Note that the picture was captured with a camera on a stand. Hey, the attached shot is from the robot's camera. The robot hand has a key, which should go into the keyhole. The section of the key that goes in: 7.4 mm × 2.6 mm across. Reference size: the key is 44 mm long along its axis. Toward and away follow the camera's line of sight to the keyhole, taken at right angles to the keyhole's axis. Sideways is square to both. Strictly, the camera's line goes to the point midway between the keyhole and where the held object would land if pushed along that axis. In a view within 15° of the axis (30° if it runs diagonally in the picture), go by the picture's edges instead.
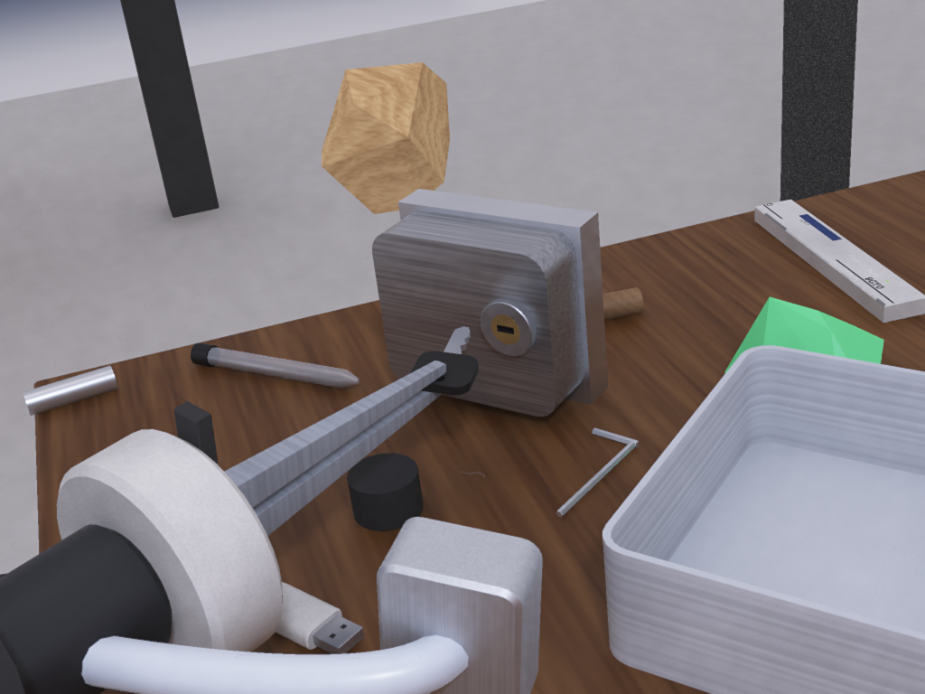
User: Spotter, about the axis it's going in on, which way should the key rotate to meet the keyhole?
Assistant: Counterclockwise
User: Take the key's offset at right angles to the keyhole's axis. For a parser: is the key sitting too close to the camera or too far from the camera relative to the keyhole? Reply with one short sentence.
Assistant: It is too far from the camera.
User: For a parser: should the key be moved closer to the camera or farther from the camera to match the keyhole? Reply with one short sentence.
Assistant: It should be moved closer to the camera.
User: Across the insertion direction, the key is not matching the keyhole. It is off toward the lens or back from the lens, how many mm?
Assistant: Back from the lens, 7.4 mm.
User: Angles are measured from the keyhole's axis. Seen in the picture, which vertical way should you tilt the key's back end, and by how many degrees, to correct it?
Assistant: Up, 13°
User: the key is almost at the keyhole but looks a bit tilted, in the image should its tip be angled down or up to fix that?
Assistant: its tip should be angled down.
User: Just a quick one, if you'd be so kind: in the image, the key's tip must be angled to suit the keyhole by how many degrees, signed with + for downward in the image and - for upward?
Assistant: +13°
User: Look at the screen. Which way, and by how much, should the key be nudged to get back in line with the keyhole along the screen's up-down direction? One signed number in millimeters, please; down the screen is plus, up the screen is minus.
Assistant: +10.3 mm
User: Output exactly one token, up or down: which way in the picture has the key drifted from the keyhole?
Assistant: up
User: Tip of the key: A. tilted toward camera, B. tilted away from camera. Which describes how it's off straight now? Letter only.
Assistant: B
